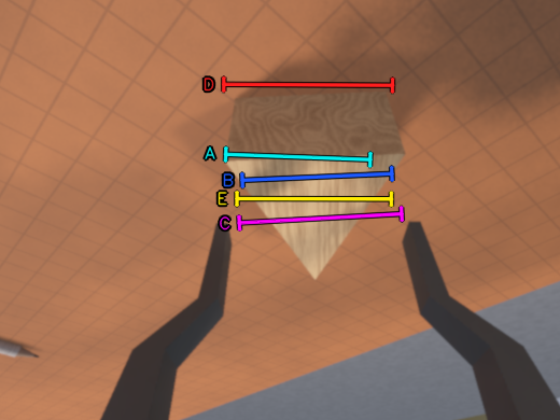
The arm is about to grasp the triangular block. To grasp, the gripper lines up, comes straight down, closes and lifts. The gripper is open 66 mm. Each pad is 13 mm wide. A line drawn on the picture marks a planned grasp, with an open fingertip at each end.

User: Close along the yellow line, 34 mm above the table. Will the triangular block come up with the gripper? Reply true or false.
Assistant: true
